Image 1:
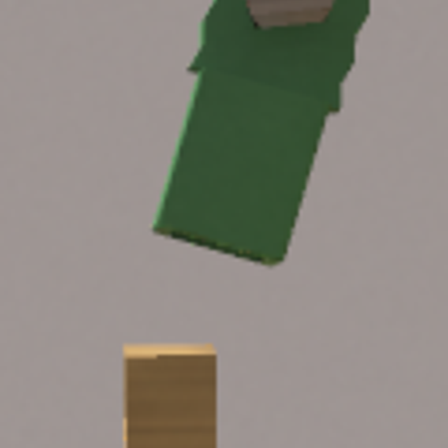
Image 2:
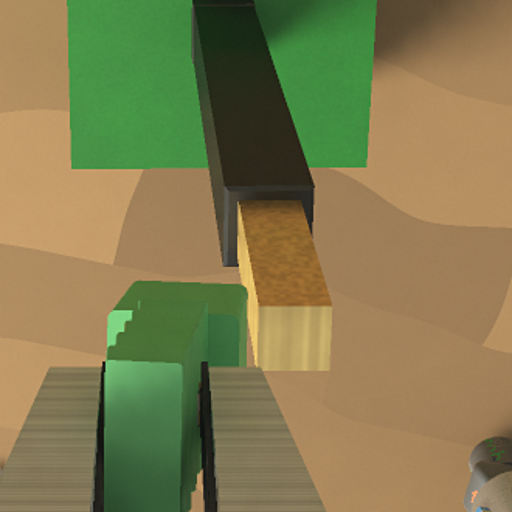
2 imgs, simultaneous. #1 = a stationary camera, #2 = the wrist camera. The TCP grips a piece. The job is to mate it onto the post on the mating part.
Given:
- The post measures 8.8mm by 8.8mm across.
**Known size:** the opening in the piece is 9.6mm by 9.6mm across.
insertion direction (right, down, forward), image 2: [-0.02, -0.33, 0.94]
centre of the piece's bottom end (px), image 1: [216, 247]
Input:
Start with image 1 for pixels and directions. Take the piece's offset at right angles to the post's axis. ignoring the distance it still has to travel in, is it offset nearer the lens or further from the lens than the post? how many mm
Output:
further from the lens, 13 mm
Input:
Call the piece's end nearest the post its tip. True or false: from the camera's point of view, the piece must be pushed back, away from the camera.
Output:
False
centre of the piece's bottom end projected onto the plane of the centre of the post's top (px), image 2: [185, 302]
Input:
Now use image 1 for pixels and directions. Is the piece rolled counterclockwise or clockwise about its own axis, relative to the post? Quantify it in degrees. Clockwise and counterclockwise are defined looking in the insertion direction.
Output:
0°
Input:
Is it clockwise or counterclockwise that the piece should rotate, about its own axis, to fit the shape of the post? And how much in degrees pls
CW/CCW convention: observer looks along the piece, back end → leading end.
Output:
0°
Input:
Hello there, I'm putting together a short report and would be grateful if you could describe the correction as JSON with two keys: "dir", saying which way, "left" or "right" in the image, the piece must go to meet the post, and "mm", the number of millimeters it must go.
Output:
{"dir": "left", "mm": 5}
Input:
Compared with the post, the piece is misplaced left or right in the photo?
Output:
Right
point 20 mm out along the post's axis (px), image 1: [168, 145]
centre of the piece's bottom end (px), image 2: [188, 340]
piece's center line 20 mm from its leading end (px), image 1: [273, 54]
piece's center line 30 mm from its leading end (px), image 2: [155, 418]
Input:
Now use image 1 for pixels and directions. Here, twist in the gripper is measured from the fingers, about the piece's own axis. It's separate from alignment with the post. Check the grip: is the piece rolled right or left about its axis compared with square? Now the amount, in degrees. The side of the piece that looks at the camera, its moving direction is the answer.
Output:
left, 1°
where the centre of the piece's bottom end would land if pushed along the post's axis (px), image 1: [216, 334]
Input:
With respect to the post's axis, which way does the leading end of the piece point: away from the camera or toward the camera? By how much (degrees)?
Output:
toward, 9°
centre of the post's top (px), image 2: [294, 338]
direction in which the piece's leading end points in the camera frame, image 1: [-0.28, 0.96, 0.09]
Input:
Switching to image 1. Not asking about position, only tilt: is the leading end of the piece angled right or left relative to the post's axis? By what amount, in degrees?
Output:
left, 17°
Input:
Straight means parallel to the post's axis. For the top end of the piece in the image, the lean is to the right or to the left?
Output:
right
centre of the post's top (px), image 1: [169, 350]
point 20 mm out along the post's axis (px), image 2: [317, 436]
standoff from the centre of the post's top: 9 mm
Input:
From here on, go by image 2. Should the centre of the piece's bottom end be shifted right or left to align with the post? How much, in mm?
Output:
right, 12 mm
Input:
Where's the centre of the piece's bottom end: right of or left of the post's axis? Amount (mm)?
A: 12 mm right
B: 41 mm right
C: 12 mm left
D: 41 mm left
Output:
C
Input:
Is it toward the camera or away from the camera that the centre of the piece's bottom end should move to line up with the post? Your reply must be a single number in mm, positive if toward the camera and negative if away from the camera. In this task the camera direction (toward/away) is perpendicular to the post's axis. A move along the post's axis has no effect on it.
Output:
-7
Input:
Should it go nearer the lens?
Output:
No
